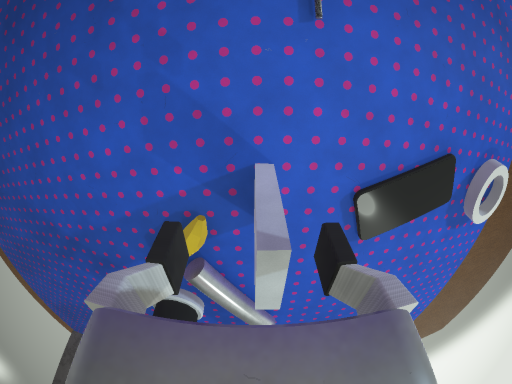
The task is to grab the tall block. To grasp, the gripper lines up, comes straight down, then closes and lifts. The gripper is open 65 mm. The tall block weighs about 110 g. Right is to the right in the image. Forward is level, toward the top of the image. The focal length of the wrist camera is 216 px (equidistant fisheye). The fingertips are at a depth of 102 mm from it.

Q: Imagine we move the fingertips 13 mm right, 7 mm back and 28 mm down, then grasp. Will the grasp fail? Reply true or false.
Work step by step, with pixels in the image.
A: Open fingertips: (220, 217) and (325, 217)
Their height above the table: 82 mm
Way in: clear.
The fingers overlap it by 28 mm from their tips.
Width at the pads: 17 mm
Once gripped, the pads press on it head-on.
Weight: about 110 g
Center of mass: (266, 227), 27 mm horizontally from the middle of where it's gripped
The pads can hold that.
Answer: false
